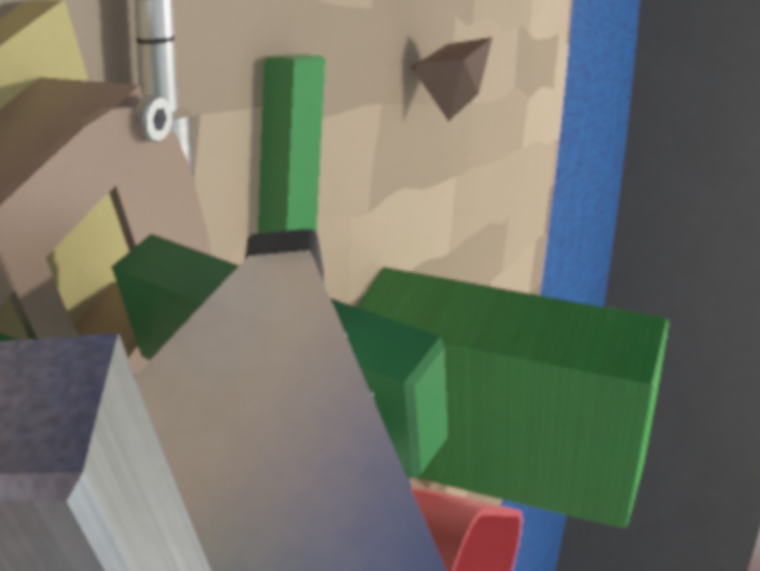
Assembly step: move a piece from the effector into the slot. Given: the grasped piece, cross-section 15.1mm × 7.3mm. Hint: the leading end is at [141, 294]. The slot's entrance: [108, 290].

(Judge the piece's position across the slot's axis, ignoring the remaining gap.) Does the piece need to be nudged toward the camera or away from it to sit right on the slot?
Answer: Toward it

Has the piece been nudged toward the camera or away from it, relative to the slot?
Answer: Away from it

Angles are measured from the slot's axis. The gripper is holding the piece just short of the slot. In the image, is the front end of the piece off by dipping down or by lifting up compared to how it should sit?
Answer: up

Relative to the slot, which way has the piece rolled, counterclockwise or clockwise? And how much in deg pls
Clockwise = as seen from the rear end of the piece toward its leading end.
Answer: Clockwise, 2°

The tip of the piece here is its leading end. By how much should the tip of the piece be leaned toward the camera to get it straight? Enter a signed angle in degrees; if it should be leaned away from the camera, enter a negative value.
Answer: 6°
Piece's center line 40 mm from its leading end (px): [416, 406]
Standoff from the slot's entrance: 0.0022 m
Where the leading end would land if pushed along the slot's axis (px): [128, 291]
